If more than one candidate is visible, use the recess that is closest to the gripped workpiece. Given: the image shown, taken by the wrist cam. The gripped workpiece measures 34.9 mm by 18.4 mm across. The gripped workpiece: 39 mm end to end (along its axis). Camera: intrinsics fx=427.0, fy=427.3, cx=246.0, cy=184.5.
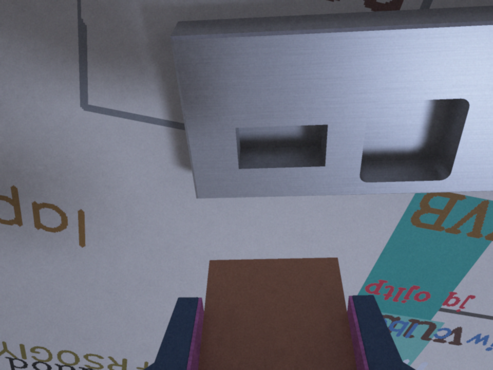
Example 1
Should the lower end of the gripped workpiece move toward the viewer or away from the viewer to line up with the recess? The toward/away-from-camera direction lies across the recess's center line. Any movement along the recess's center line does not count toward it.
Toward
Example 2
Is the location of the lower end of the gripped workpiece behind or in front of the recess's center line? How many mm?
2.5 mm behind
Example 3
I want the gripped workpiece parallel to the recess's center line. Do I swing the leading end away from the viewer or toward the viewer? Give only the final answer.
Away
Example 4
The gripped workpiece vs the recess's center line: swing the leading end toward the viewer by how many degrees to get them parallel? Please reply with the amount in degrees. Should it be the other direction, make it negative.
-6
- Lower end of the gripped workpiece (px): [273, 277]
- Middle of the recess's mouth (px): [281, 147]
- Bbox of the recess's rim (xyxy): [235, 124, 327, 169]
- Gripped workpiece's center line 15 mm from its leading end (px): [275, 325]
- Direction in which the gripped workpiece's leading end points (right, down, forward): [0.02, -0.68, 0.74]
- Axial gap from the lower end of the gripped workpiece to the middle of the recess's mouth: 66.3 mm
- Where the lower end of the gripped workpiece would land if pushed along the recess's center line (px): [270, 153]
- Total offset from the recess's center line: 5.3 mm
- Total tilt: 6°
